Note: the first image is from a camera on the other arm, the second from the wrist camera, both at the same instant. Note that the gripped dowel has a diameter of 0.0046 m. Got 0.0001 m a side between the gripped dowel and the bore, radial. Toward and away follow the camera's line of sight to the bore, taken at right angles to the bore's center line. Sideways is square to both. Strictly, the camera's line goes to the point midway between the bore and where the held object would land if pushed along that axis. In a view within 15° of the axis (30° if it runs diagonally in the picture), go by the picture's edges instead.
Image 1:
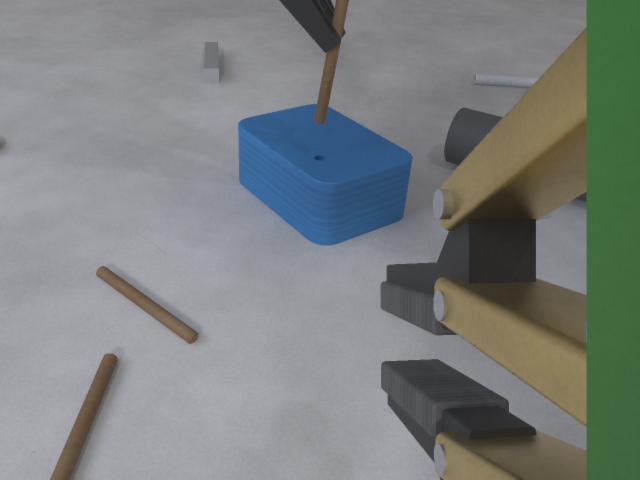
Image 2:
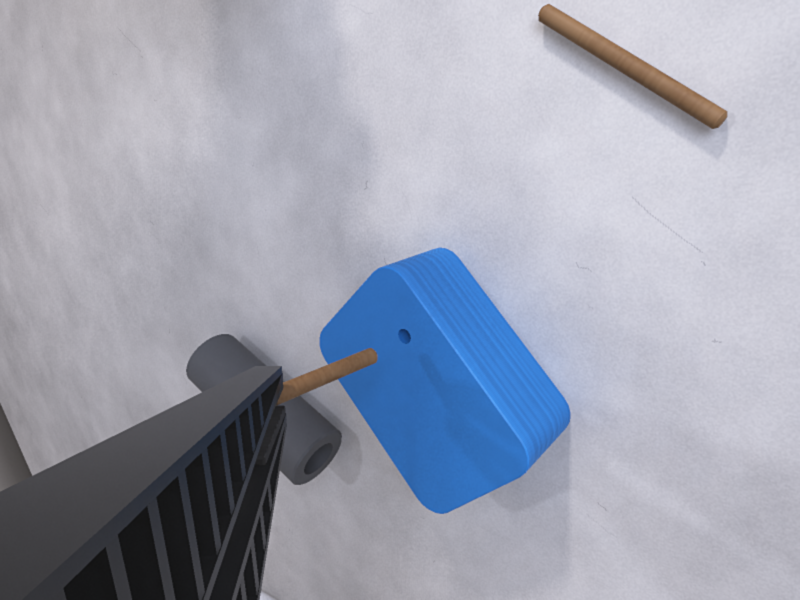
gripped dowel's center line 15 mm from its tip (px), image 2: (331,372)
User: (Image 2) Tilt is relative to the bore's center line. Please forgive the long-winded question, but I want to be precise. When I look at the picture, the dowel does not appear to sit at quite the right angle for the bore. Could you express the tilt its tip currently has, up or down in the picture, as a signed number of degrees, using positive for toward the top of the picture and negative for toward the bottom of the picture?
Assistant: -4°
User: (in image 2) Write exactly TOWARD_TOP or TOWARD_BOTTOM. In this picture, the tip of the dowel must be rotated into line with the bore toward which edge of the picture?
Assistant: TOWARD_TOP
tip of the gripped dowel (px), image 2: (373,354)
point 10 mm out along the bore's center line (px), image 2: (383,347)
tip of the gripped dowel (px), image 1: (319,123)
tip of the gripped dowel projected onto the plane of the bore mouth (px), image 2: (407,337)
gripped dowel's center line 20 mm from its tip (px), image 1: (328,75)
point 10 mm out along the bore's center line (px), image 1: (321,136)
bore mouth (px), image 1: (319,158)
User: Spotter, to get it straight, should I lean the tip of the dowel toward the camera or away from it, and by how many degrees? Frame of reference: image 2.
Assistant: Away from the camera, 6°
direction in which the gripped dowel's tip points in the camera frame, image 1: [-0.18, 0.81, 0.56]
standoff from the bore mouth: 15.5 mm
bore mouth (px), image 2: (404,336)
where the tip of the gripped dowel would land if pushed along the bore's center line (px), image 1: (317,157)
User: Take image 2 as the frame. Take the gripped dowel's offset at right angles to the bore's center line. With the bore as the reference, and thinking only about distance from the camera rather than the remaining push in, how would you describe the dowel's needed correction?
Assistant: Further from the camera
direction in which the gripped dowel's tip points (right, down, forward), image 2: [0.71, -0.24, 0.66]
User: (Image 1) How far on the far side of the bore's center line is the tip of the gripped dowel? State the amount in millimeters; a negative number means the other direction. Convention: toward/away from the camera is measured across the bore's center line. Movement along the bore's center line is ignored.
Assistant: 0.2
